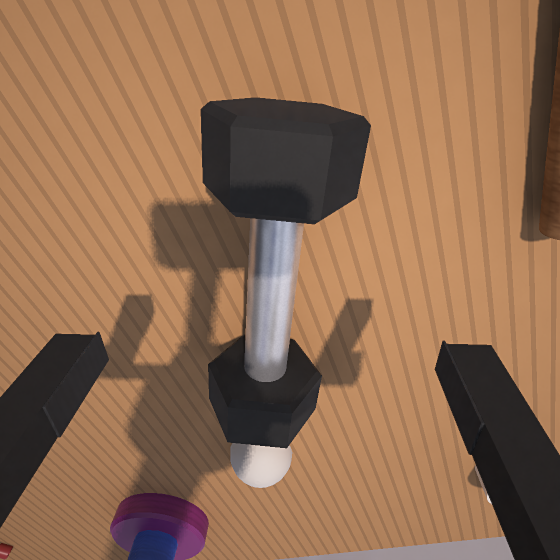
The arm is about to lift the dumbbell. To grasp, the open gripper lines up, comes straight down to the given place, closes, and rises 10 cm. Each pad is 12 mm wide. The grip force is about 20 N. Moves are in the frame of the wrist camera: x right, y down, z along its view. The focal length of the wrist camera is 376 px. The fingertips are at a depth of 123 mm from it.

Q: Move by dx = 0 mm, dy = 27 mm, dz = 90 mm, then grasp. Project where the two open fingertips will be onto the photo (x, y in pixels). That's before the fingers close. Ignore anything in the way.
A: (177, 365) and (370, 370)

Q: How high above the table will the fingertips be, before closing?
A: 30 mm

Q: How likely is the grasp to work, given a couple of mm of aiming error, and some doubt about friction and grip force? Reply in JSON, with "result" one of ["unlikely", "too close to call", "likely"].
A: {"result": "unlikely"}

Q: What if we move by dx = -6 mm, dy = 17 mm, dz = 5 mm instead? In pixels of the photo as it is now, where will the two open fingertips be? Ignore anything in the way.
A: (94, 393) and (415, 404)
